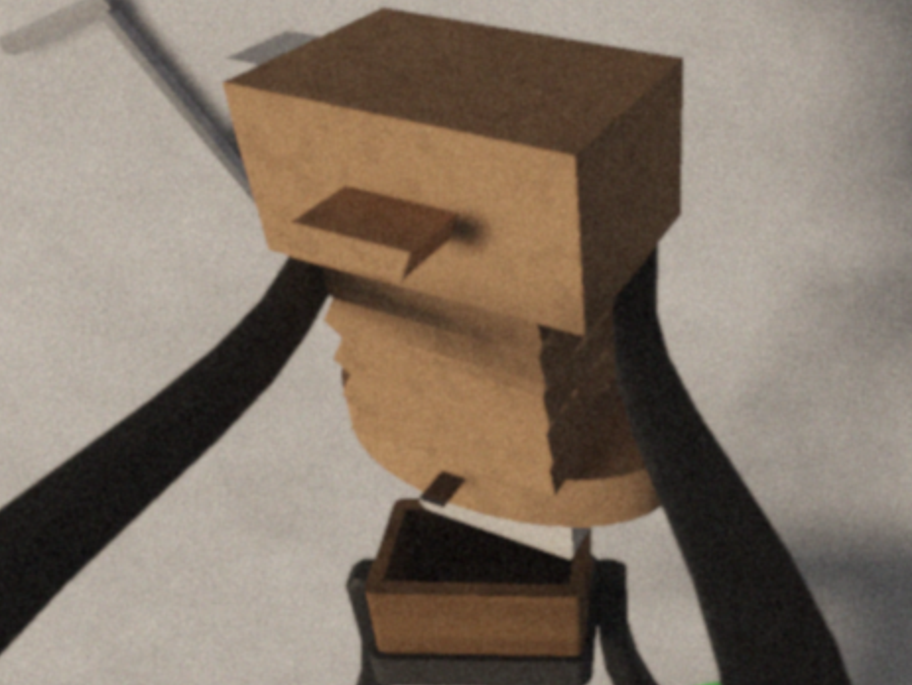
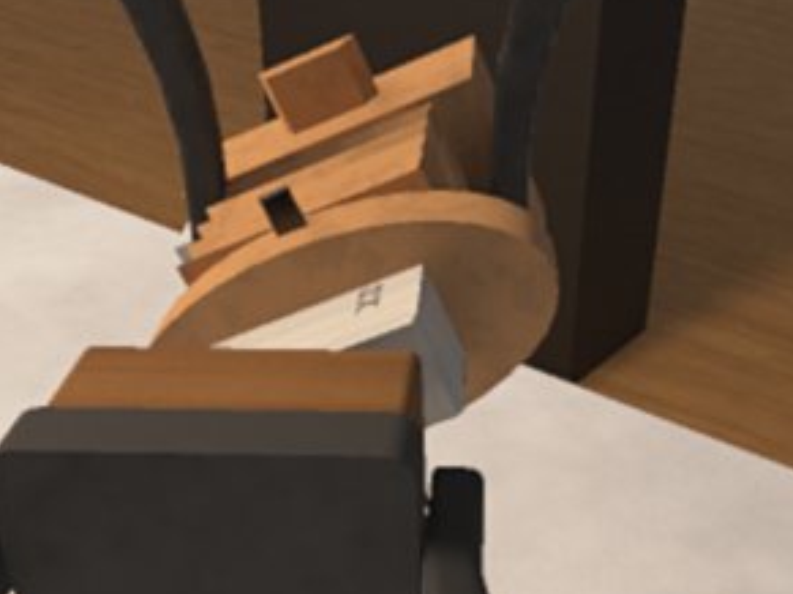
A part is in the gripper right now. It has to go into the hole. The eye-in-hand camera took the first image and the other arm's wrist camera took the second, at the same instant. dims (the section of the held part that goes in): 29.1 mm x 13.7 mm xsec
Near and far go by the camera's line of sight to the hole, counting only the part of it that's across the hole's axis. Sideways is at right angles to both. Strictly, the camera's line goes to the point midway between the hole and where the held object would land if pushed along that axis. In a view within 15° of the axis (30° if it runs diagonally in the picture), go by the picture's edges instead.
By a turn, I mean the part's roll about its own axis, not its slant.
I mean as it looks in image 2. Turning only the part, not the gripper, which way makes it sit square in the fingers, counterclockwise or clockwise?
Clockwise

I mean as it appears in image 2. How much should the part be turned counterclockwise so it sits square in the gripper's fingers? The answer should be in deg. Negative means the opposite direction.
-22.2

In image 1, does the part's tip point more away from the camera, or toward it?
Away

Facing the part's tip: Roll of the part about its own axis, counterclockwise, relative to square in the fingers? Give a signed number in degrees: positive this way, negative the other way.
+22.2

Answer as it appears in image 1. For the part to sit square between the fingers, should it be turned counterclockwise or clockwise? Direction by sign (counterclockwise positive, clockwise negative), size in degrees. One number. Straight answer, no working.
+22.2
